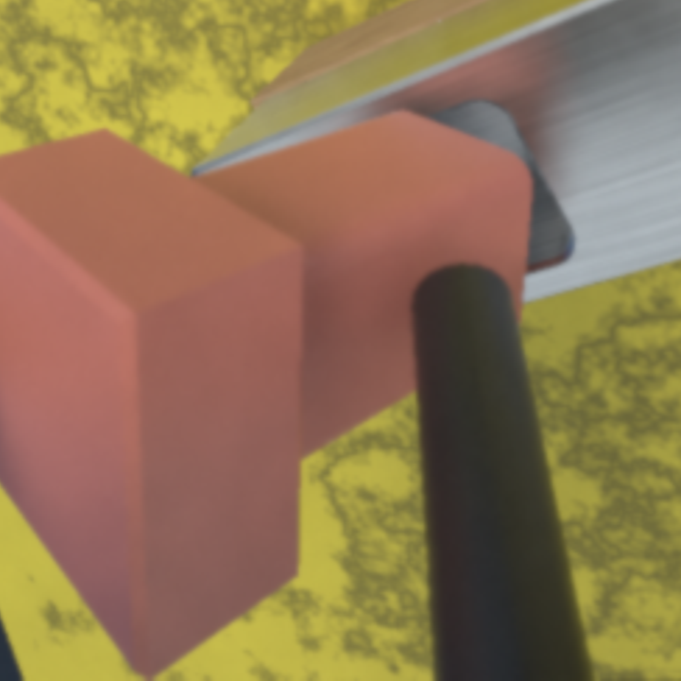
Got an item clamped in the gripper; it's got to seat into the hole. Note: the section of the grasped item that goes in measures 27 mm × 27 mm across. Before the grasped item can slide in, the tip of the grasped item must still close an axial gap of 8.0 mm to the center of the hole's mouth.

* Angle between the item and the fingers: 48°

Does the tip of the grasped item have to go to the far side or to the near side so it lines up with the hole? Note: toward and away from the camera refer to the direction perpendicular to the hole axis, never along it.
Far side
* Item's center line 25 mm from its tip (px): (321, 276)
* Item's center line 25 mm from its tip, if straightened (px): (405, 324)
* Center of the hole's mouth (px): (457, 203)

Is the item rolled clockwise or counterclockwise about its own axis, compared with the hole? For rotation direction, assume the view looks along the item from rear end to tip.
Clockwise

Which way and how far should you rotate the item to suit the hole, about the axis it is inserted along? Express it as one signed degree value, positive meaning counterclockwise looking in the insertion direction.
+29°

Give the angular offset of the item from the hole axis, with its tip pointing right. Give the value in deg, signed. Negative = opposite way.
28

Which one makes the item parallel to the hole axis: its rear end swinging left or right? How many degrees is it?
Right, 28°
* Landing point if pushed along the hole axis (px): (466, 189)
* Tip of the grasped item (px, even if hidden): (454, 217)
